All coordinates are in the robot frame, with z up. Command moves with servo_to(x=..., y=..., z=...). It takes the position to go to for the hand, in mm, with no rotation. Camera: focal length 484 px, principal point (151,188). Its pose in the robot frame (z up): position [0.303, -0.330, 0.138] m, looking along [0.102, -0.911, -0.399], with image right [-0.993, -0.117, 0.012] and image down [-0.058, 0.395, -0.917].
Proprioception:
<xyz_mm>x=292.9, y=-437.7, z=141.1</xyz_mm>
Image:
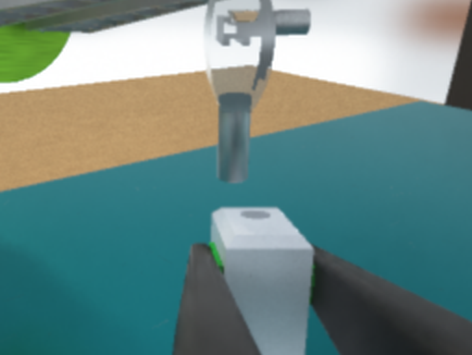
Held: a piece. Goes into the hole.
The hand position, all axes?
x=292.9, y=-437.7, z=141.1
